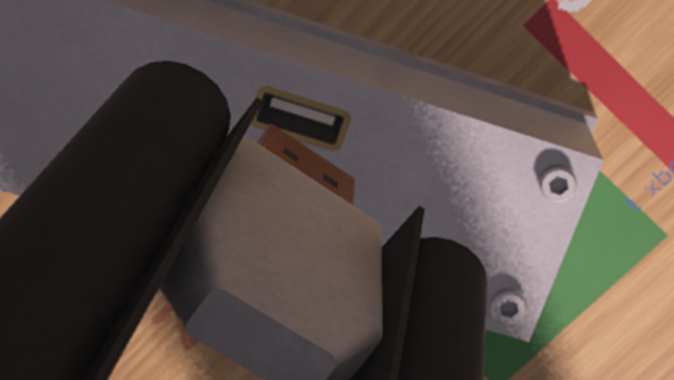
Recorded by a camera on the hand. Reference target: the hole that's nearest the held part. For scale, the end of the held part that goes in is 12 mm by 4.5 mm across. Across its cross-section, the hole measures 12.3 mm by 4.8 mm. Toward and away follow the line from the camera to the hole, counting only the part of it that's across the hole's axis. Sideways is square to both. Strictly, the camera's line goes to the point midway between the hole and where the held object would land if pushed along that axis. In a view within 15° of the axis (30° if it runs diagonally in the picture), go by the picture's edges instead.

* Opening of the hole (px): (300, 118)
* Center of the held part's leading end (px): (302, 165)
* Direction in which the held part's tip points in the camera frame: [-0.12, -0.22, 0.97]
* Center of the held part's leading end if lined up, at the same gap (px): (263, 201)
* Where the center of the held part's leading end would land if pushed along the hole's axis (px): (331, 89)

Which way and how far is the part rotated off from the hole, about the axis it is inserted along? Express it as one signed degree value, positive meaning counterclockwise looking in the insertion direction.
-18.2°

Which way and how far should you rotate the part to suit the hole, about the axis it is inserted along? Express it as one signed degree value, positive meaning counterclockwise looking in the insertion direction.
+18.2°

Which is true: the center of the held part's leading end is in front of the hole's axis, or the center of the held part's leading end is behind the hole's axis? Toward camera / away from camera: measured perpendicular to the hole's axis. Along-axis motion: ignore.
In front

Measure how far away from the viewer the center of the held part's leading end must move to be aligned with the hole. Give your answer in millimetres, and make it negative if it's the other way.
6.0

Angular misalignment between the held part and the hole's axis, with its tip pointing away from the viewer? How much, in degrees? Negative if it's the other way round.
3.7

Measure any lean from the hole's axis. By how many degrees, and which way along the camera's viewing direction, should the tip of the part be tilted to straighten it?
3.7° toward the camera
